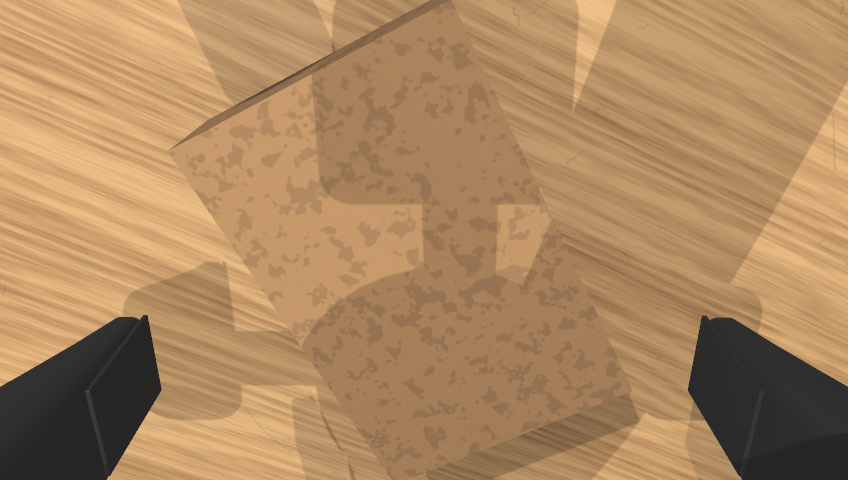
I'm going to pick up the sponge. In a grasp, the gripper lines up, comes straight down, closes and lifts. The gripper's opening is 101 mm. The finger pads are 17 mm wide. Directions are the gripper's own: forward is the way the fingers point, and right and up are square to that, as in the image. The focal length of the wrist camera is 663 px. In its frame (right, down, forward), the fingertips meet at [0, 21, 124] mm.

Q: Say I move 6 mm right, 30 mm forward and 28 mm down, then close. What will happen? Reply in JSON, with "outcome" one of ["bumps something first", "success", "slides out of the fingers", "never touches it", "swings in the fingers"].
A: {"outcome": "success"}
